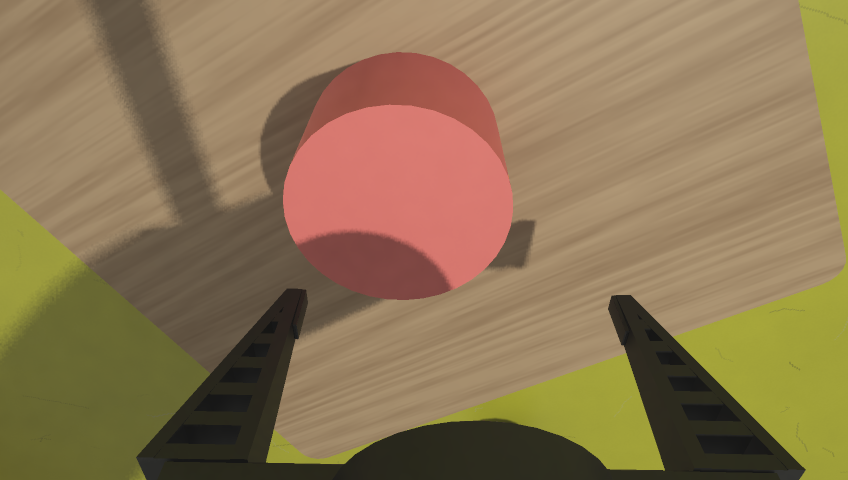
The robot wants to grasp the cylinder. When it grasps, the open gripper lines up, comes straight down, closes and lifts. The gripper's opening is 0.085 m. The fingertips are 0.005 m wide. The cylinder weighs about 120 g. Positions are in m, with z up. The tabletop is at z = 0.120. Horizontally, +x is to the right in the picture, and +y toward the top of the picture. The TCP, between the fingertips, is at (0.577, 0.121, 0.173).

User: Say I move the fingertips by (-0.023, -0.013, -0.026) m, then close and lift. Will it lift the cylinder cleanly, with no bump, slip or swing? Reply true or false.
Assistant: false
